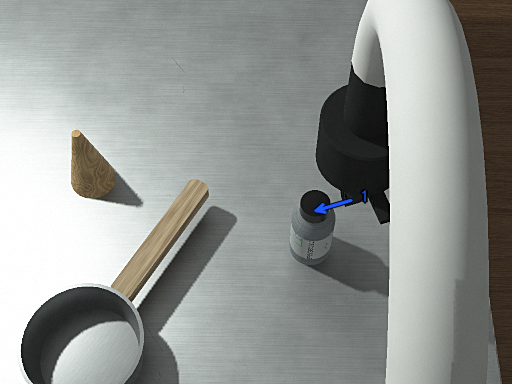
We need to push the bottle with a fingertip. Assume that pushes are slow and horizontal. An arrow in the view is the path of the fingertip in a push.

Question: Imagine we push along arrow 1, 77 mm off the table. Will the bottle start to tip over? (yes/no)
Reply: yes
